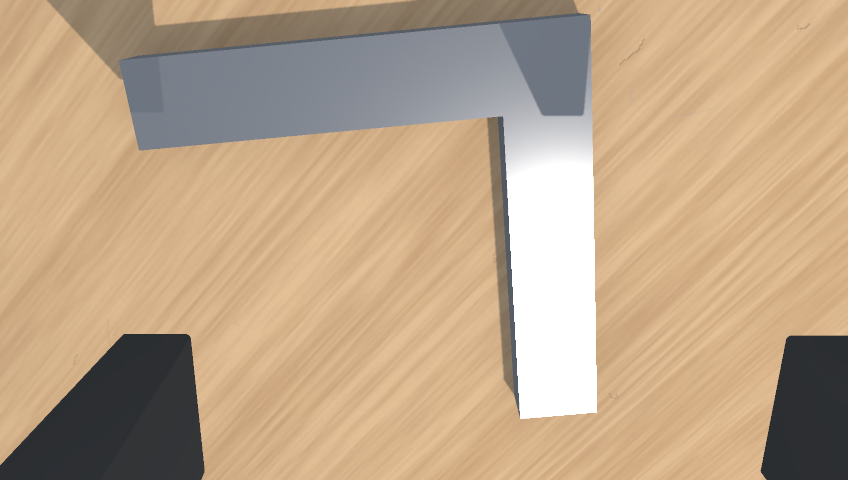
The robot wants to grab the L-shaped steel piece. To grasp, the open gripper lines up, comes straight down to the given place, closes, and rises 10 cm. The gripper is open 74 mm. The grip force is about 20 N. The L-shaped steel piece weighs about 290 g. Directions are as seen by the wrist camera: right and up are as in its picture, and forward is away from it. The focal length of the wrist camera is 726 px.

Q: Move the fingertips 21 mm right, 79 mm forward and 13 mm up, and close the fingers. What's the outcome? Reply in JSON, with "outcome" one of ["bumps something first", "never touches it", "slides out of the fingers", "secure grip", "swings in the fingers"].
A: {"outcome": "secure grip"}

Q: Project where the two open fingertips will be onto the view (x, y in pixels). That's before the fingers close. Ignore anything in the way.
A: (392, 275) and (702, 276)

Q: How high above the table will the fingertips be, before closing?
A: 6 mm

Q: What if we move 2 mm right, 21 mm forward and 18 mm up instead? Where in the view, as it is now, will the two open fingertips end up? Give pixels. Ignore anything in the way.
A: (252, 263) and (721, 266)

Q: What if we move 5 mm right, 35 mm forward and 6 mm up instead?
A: (288, 326) and (704, 327)

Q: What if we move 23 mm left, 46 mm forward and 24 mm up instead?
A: (154, 227) and (540, 229)

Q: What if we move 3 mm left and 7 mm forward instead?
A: (190, 394) and (724, 395)

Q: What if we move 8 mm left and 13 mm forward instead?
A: (167, 386) and (673, 387)
